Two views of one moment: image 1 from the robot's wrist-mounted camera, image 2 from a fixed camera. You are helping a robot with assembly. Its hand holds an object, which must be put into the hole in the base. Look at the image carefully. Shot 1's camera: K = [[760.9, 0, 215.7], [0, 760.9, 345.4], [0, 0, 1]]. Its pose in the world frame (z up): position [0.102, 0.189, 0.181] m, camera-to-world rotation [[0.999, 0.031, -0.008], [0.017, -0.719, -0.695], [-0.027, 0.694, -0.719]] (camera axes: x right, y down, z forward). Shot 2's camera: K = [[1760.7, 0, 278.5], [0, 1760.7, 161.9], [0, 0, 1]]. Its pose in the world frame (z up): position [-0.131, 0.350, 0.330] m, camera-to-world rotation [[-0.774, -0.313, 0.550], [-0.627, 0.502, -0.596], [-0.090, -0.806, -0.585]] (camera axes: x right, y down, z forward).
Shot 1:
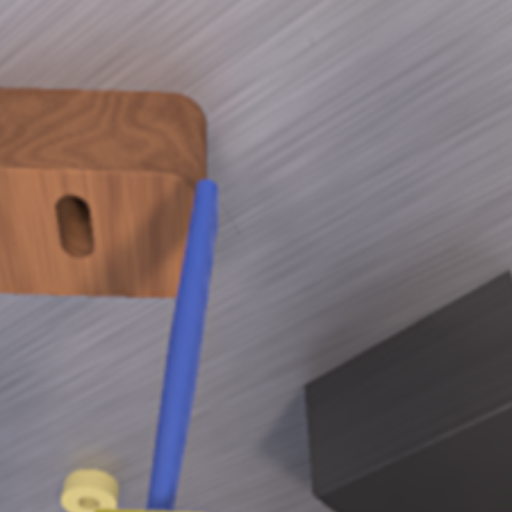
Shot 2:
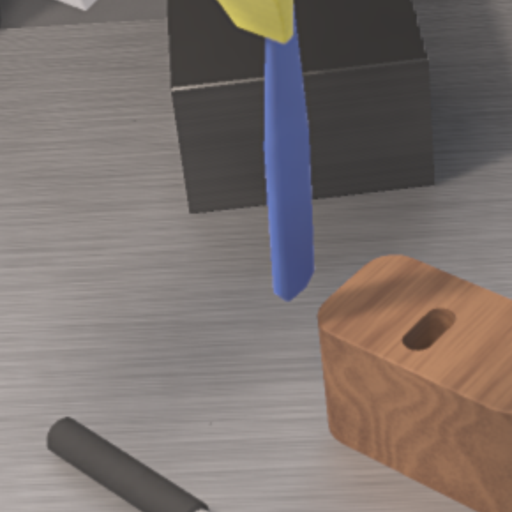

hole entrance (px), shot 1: (75, 227)
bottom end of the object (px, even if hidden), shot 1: (208, 197)
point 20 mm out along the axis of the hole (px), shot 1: (59, 283)
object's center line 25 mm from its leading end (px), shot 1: (196, 273)
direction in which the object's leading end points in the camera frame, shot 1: [0.08, -0.69, 0.71]
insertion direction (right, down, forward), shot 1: [0.03, -0.69, 0.72]
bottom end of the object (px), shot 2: (294, 291)
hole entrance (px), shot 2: (429, 329)
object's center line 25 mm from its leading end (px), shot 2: (290, 214)
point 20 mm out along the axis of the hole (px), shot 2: (425, 266)
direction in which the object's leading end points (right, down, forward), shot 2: [0.05, 0.79, 0.61]
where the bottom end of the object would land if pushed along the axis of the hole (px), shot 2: (297, 316)
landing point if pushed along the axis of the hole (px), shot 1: (210, 176)
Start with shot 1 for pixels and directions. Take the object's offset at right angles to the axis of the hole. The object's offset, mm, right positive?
27 mm
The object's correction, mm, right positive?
-27 mm
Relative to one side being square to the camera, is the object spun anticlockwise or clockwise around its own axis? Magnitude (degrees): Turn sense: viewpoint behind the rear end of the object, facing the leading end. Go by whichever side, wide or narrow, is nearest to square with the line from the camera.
6.9° anticlockwise
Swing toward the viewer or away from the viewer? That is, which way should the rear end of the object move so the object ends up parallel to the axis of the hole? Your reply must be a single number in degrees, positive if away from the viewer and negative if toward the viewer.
-0.9
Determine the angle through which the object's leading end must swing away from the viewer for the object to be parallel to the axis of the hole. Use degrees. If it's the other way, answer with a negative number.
+0.9
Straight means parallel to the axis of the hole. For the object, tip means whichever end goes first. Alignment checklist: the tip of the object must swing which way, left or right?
left
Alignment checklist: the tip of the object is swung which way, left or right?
right
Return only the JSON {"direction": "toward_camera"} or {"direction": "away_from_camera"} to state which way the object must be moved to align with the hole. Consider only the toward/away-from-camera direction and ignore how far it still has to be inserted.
{"direction": "away_from_camera"}
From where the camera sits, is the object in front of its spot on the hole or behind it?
in front
